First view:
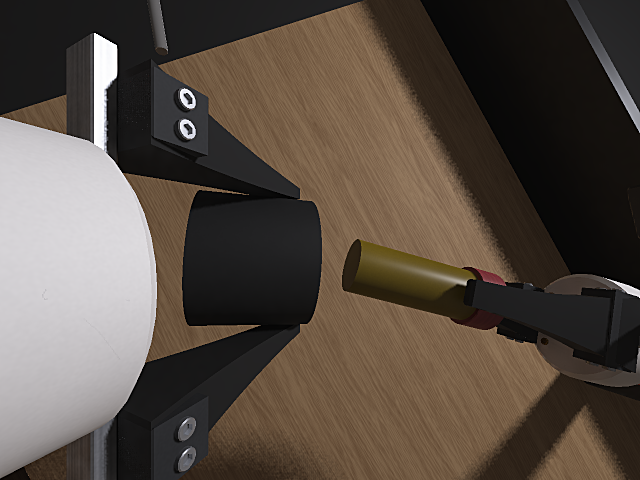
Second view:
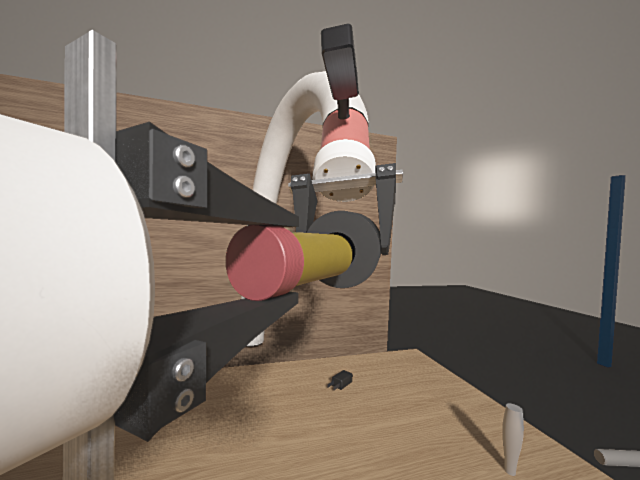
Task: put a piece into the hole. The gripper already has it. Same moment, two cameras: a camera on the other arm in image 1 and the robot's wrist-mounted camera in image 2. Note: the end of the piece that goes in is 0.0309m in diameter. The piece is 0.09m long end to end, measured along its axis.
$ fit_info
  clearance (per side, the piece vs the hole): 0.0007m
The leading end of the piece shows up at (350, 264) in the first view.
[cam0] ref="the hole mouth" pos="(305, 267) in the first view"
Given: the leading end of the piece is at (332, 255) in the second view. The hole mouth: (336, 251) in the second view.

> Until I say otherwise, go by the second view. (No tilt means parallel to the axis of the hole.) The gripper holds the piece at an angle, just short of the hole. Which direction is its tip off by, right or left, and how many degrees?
Right, 12 degrees
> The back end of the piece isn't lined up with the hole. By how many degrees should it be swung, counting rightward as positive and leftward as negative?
+12°
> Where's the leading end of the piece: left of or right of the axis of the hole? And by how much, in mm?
2 mm right
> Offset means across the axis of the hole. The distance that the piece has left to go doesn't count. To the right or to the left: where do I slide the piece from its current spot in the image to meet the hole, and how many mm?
To the left, 2 mm
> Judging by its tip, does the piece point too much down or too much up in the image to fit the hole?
down
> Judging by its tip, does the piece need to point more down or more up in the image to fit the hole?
up
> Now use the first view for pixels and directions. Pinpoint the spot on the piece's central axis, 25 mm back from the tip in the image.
(390, 275)
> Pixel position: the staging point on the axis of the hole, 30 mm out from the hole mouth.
(356, 269)
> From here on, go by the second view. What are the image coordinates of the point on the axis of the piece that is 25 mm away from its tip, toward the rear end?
(317, 256)
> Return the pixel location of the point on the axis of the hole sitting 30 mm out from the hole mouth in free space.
(328, 255)
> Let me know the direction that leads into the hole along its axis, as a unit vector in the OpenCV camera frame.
[0.24, -0.08, 0.97]
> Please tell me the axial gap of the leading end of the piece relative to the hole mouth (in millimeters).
26
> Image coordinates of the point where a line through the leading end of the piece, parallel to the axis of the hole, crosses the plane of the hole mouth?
(339, 251)
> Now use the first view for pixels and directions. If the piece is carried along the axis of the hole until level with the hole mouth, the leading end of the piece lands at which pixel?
(306, 263)
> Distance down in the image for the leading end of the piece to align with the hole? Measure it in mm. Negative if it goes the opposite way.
2
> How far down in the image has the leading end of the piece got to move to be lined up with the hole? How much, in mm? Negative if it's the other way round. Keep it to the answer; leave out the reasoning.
2
